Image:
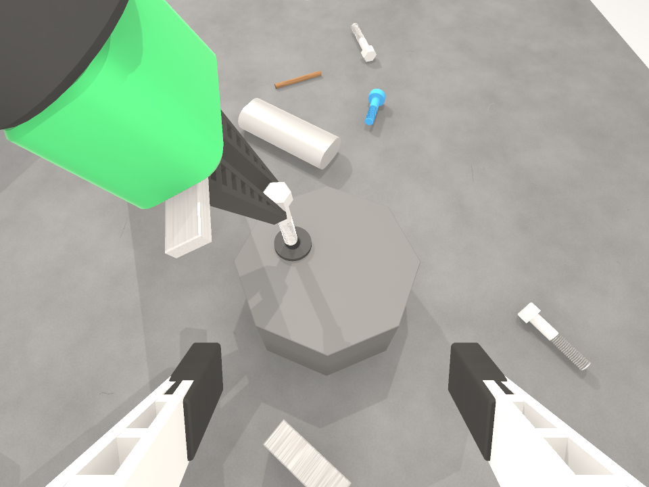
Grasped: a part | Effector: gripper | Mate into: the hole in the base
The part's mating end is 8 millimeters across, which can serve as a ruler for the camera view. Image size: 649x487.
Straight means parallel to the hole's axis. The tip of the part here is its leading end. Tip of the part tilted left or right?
Right

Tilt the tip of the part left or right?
Left
